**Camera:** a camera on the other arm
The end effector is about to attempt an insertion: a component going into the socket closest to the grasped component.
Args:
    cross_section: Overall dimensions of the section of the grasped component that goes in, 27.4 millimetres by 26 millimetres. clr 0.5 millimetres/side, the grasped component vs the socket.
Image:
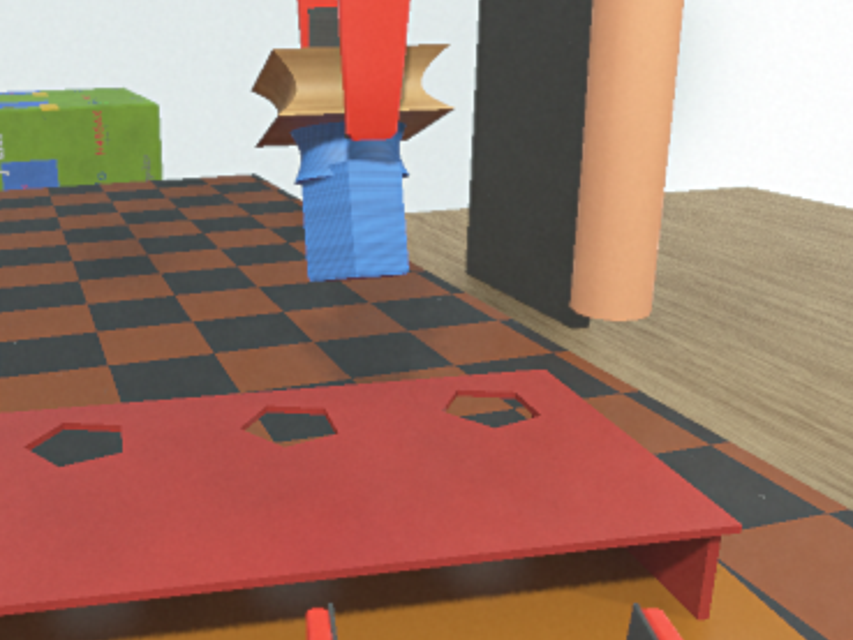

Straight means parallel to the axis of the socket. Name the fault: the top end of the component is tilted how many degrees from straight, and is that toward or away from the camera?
17.9 degrees away from the camera
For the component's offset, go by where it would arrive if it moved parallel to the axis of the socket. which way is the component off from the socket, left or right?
right
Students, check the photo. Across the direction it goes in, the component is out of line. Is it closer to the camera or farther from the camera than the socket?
Farther
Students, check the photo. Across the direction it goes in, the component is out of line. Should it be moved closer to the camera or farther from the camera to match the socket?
Closer
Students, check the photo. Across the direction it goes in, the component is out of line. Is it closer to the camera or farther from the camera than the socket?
Farther
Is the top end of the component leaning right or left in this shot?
Left.
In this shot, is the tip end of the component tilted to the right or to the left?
It's tilted to the right.
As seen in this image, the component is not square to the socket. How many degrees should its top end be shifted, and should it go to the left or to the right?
4.3 degrees, to the right
